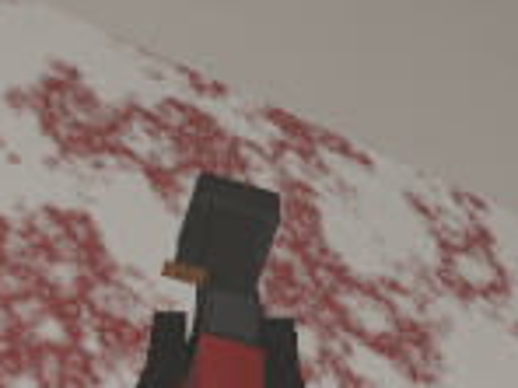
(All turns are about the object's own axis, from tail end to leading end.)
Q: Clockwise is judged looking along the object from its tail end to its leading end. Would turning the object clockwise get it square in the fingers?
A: no
